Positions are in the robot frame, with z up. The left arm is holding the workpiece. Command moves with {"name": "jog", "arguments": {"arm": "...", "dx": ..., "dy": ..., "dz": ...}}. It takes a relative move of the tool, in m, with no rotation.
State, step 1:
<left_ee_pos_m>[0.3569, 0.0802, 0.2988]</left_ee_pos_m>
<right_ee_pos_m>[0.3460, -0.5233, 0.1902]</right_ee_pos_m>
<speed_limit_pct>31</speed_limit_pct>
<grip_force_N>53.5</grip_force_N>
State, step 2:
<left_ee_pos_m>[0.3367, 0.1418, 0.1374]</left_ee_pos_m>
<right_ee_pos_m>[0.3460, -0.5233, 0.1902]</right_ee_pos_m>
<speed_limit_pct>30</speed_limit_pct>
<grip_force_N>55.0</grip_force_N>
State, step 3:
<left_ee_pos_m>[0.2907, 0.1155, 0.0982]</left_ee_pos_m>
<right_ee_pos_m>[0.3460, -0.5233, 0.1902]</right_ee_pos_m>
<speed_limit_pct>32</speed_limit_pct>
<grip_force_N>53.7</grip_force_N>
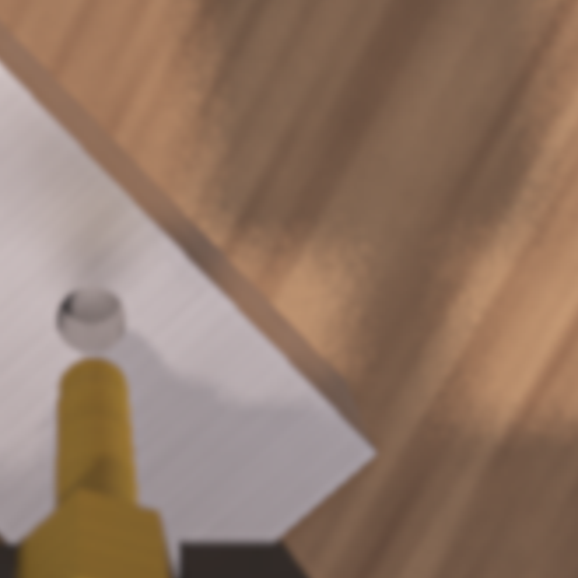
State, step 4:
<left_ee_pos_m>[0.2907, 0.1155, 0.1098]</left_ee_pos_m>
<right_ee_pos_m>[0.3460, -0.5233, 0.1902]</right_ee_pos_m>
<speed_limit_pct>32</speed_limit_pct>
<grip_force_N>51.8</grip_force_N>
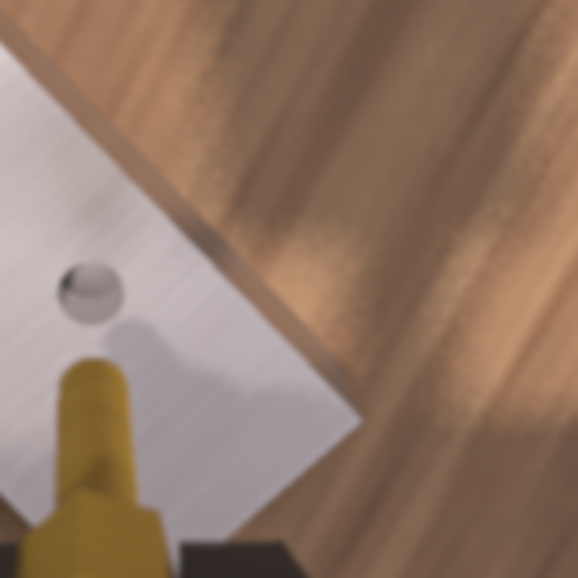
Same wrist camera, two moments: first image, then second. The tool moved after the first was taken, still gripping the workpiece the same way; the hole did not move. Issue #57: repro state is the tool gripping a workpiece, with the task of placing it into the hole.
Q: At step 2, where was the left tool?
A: [0.3367, 0.1418, 0.1374]
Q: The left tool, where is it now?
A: [0.2907, 0.1155, 0.1098]
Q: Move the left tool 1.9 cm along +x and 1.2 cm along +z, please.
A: {"name": "jog", "arguments": {"arm": "left", "dx": 0.0190, "dy": 0.0000, "dz": 0.0120}}
